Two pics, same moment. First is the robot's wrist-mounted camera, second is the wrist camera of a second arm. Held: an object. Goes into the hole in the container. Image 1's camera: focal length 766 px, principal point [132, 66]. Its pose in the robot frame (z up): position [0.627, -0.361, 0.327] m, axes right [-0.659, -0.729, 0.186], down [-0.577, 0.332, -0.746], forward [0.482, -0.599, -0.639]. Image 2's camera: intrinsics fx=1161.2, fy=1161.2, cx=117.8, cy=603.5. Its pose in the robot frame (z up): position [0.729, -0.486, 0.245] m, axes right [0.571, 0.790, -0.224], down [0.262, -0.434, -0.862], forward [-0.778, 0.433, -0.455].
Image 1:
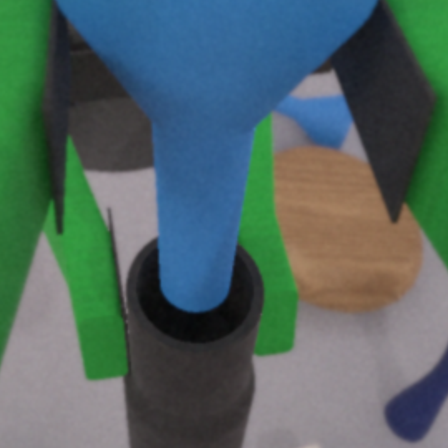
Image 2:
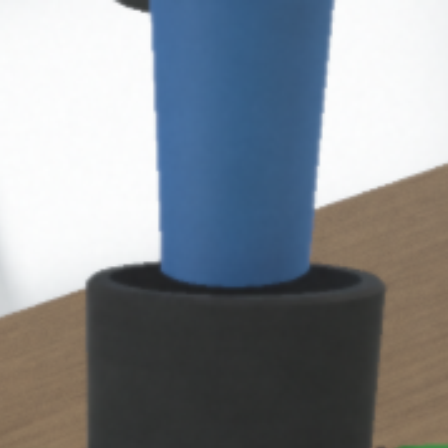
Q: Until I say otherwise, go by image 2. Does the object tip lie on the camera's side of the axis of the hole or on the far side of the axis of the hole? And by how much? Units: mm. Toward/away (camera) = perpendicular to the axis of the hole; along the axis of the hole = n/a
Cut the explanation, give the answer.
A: 0.4 mm to the camera's side
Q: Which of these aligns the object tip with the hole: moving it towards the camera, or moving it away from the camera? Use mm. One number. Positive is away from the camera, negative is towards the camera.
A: +0.4
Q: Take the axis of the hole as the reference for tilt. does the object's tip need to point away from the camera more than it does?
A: no
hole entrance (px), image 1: [194, 286]
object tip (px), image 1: [194, 281]
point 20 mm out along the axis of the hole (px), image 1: [199, 218]
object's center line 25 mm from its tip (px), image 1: [200, 174]
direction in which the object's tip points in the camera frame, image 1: [0.02, 0.78, 0.63]
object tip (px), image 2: [234, 266]
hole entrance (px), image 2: [234, 276]
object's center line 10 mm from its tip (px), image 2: [238, 122]
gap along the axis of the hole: 0.8 mm
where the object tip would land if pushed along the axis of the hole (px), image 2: [234, 277]
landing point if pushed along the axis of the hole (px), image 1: [194, 284]
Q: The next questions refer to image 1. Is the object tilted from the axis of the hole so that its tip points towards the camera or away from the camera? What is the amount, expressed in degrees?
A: 7 deg towards
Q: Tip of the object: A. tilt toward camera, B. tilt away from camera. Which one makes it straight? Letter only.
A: B
